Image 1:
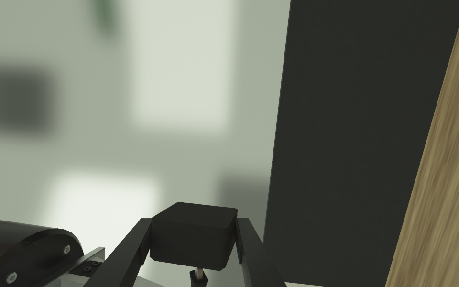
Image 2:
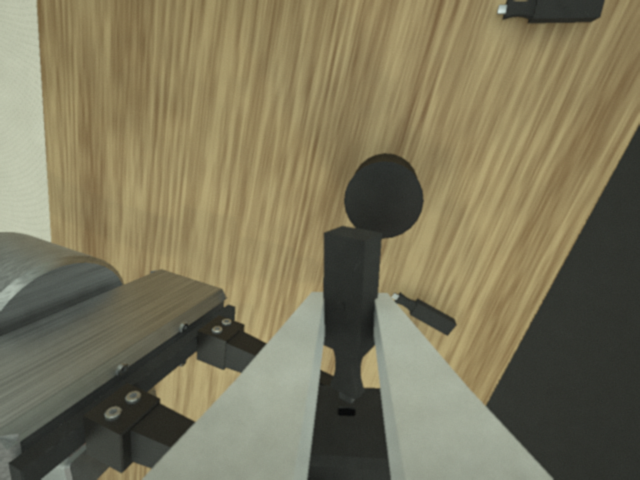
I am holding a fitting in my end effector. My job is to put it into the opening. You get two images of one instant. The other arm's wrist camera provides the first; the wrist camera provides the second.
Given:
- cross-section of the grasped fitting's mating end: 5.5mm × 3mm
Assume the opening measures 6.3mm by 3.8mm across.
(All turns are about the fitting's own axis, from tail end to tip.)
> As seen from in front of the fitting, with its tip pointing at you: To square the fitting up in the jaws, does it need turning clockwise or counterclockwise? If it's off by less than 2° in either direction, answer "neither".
Clockwise
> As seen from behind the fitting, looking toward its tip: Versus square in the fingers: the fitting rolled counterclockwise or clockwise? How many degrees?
Clockwise, 32°
